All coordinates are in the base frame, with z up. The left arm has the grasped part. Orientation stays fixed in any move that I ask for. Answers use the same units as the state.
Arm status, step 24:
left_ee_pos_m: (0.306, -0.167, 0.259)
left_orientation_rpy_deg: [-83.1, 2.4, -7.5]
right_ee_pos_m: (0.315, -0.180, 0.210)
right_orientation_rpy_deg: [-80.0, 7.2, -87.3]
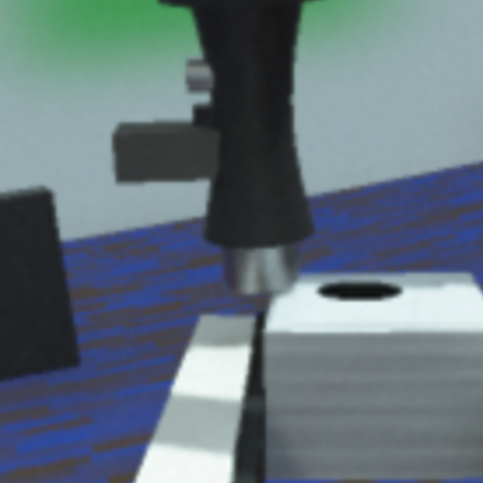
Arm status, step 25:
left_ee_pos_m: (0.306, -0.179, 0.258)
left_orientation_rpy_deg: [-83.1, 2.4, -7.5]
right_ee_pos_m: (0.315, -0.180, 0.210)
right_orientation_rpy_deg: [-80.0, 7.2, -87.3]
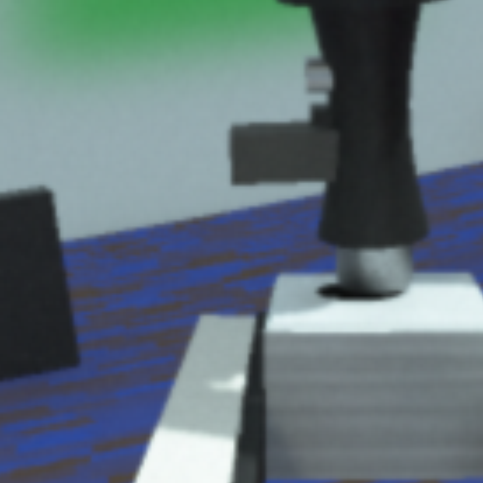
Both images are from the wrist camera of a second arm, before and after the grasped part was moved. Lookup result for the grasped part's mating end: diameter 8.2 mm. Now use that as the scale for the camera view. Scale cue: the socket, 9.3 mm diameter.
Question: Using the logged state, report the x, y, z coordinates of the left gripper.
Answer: (0.306, -0.179, 0.258)

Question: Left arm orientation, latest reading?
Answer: [-83.1, 2.4, -7.5]

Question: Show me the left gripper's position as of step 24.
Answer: (0.306, -0.167, 0.259)
